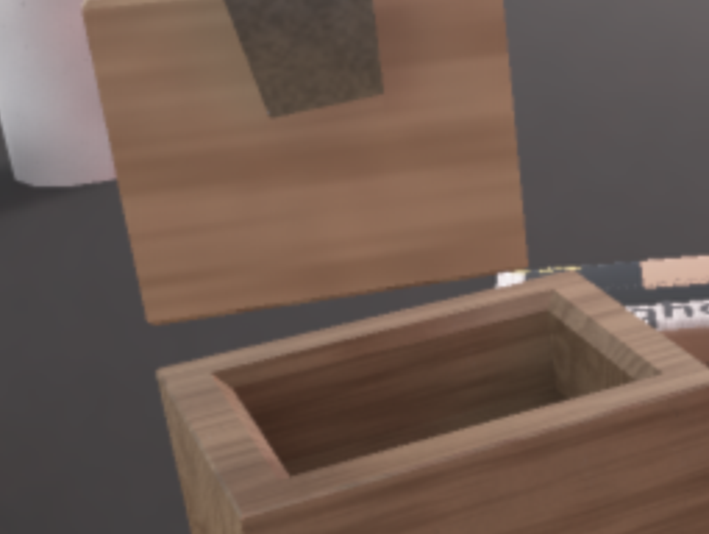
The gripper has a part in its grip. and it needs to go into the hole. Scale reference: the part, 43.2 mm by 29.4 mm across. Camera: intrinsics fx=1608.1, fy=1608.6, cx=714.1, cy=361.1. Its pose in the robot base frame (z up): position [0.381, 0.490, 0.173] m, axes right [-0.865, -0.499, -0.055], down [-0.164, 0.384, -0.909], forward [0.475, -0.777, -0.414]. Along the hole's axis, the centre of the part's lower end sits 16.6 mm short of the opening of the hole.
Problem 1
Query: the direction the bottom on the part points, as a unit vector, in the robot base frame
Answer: [0.03, -0.02, -1.00]

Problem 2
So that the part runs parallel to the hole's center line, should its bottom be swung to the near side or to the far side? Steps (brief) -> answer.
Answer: Bottom at (332,254)
10 mm back along its center line: (321,177)
If it were straight, that would be at (320,176)
The difference has a component of 0.8 px to the near side
At about 2.4 px/mm, that's 0.8 / 2.4 = 0.3 mm
Its top leans asin(0.3 / 10) = 2° that way, so its bottom points to the far side
=> near side

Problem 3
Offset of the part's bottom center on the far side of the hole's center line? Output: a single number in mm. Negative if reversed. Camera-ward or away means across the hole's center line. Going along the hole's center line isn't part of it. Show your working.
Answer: Bottom at (332,254), hole at (432,373)
Gap along the axis ≈ 16.6 mm
Pushed straight in, it lands at (352,376)
Its miss has a component of 8.7 px to the far side
Scale that way ≈ 3.16 px/mm
Offset = 8.7 / 3.16 = 2.8 mm
=> 2.8

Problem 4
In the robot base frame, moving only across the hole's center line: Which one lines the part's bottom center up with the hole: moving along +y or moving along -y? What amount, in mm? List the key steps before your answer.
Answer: Move right ≈ 9.9 mm, along [-0.72, -0.69, 0.00]
Move to the far side ≈ -2.8 mm, along [0.69, -0.72, 0.00]
y: 9.9 × -0.69 + -2.8 × -0.72 = -4.8 mm
=> 4.8 mm -y

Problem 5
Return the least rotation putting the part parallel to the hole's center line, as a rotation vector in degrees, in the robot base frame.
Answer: [1, 2, 0]

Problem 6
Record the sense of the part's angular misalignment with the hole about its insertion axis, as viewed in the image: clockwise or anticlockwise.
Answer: clockwise

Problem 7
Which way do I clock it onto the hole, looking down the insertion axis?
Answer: Counterclockwise

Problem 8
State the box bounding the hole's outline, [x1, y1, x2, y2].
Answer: [228, 296, 642, 468]

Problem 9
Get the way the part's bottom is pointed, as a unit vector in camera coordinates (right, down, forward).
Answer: [0.04, 0.90, 0.44]

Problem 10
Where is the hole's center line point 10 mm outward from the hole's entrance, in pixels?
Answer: (422,300)
